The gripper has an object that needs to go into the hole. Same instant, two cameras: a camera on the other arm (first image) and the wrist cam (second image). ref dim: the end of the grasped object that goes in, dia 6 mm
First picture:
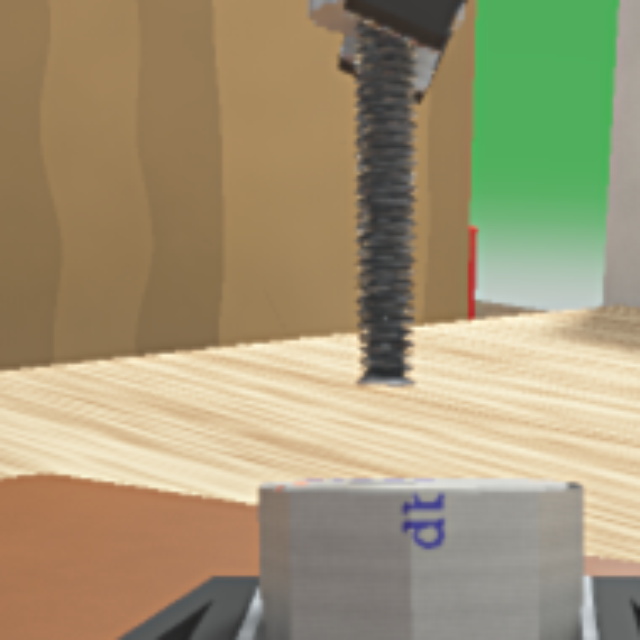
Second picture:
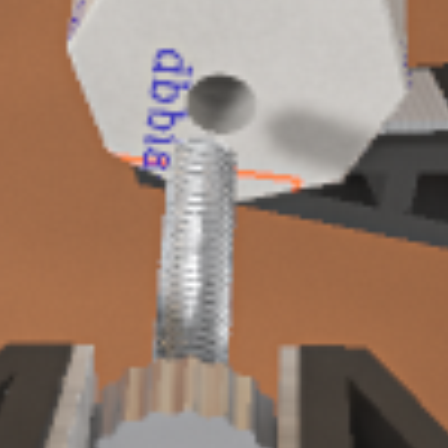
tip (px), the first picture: (385,385)
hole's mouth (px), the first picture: (382,482)
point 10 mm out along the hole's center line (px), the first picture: (381,375)
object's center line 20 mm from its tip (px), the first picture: (385,169)
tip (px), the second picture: (203,161)
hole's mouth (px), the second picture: (221,104)
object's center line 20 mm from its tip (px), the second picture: (193,311)
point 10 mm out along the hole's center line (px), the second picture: (217,172)
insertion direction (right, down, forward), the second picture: [-0.02, -0.71, 0.71]
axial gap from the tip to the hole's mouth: 9 mm
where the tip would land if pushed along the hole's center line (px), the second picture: (207,100)
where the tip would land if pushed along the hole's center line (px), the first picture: (386,481)

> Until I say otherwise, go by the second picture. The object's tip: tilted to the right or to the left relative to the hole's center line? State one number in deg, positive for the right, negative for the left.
0

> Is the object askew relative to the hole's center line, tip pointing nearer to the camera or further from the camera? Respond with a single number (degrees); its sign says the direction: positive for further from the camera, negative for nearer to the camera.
1

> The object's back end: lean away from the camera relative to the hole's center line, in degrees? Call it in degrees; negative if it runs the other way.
-1

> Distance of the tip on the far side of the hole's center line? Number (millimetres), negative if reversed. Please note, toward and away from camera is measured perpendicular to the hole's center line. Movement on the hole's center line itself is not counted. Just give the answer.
0

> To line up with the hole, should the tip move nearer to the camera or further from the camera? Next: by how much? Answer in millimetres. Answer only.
0 mm
